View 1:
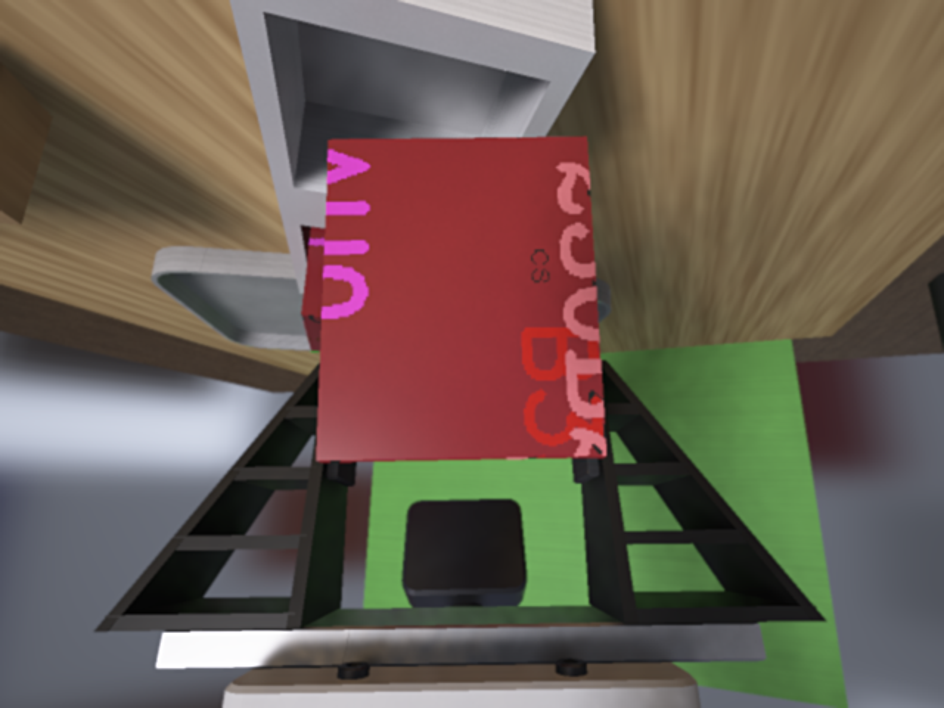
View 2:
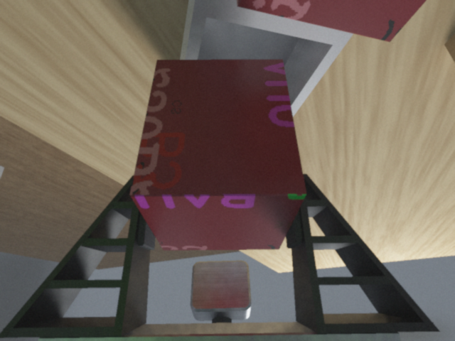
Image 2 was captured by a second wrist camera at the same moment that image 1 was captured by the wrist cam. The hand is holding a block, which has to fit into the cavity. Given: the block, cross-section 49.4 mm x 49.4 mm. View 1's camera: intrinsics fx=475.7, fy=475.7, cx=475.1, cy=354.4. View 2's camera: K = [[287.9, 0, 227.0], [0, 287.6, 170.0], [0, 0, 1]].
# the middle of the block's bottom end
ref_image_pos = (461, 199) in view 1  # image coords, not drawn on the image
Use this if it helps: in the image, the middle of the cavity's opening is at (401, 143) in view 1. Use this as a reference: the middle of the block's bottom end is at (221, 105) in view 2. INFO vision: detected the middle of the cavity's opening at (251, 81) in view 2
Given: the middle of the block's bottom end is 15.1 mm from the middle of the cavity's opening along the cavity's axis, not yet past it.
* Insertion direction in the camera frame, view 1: [0.02, -0.97, 0.25]

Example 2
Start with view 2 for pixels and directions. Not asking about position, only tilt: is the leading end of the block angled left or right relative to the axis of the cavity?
Right
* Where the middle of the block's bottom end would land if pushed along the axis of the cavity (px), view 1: (462, 146)
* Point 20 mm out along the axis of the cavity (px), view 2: (254, 113)
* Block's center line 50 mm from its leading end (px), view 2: (220, 201)
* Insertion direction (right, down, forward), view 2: [-0.04, -0.88, 0.47]

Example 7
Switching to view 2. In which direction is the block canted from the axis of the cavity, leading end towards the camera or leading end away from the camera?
Away

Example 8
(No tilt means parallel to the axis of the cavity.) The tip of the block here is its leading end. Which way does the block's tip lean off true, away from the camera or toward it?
Away

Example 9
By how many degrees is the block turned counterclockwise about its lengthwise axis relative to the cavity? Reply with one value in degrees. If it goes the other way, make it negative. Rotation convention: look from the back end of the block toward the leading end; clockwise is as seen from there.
15
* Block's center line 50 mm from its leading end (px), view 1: (463, 406)
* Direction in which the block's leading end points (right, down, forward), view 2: [-0.01, -0.84, 0.54]
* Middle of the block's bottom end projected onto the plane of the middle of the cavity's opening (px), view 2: (220, 81)

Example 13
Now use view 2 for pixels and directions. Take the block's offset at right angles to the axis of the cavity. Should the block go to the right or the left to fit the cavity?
It should go to the right.
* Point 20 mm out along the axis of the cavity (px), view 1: (396, 214)

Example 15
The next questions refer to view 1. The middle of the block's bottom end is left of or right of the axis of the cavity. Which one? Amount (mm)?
Right, 15 mm

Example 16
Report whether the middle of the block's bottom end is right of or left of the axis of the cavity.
Right
